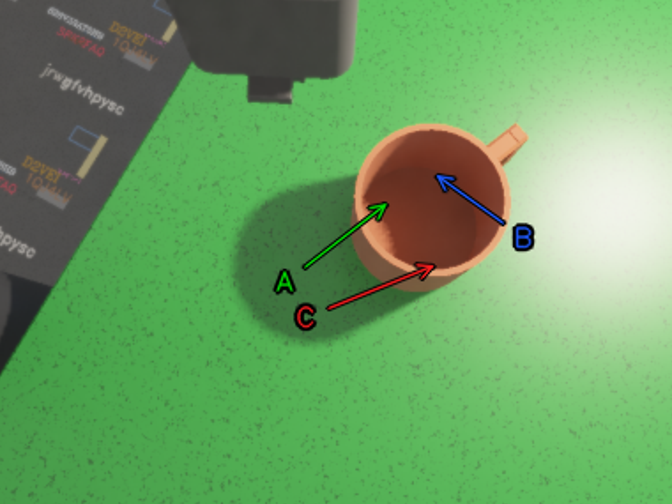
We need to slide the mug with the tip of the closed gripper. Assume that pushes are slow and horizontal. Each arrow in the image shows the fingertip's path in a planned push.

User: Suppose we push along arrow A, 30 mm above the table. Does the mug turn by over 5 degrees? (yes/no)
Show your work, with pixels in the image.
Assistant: The push goes from (305, 267) to (385, 205).
In the image, it goes mostly right.
The center of mass is at (429, 210).
The push's line passes above the center of mass.
Pushing right, above the center of mass, turns it clockwise.
Answer: yes
